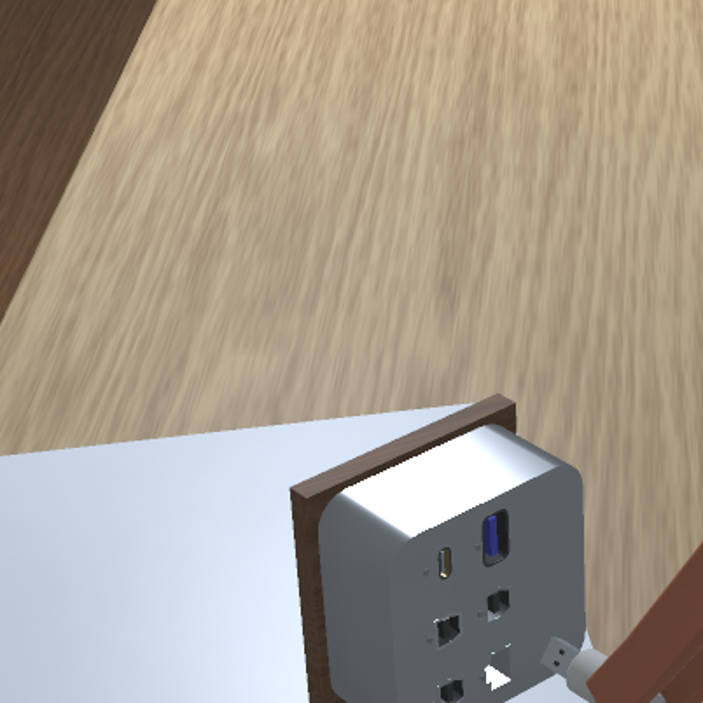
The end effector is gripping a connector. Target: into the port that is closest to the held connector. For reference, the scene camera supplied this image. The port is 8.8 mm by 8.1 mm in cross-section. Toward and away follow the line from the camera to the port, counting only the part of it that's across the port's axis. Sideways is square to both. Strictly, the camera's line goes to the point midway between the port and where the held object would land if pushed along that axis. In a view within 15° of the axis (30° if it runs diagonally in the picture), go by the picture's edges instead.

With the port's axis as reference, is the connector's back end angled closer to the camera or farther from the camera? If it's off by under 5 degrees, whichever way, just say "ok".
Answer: ok
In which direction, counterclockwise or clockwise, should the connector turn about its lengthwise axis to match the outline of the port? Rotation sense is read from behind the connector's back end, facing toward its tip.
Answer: counterclockwise
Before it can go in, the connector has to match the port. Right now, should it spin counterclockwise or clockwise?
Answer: counterclockwise
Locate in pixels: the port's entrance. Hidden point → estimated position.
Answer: (498, 604)
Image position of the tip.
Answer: (553, 651)
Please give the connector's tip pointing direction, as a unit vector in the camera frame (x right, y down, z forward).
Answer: [-0.66, -0.36, 0.66]
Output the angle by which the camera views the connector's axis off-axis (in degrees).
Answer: 52.1
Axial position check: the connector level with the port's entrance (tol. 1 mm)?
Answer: no
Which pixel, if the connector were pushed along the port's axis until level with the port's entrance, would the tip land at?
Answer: (494, 613)
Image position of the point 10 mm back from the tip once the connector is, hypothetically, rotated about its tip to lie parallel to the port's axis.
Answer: (577, 666)
